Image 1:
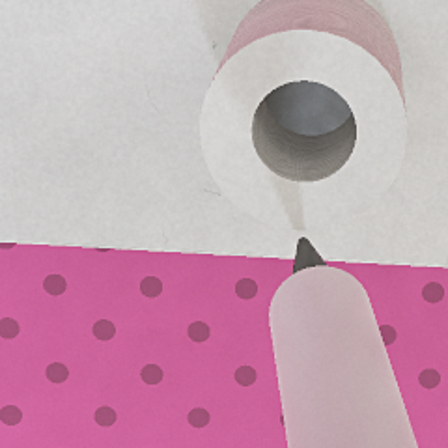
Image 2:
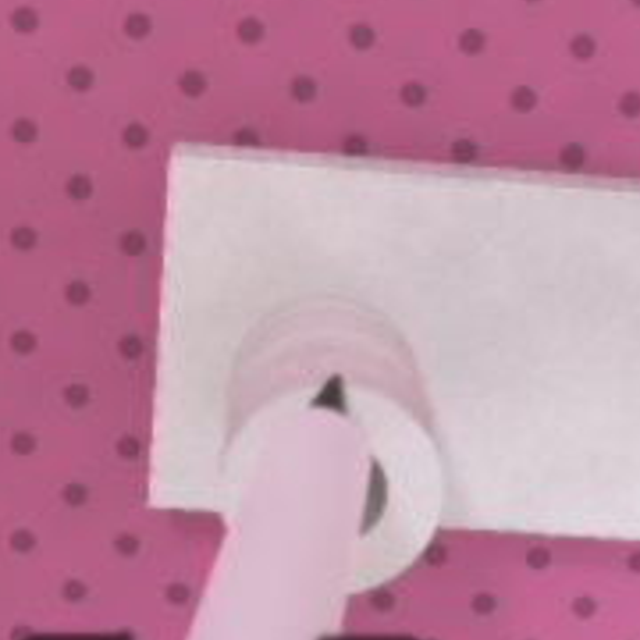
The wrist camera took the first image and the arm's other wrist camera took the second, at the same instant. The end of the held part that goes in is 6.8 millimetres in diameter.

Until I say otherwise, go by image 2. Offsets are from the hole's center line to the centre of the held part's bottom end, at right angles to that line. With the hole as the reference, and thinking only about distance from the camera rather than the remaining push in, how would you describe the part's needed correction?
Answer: Further from the camera
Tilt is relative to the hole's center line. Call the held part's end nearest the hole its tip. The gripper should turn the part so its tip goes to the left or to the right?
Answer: So the tip goes to the left.
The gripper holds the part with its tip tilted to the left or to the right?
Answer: The tip is tilted to the right.
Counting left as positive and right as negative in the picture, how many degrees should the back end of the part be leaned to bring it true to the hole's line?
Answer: -6°
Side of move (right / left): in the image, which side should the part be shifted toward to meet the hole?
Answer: Left
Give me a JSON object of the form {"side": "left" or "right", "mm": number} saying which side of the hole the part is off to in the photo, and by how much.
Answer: {"side": "right", "mm": 1.3}
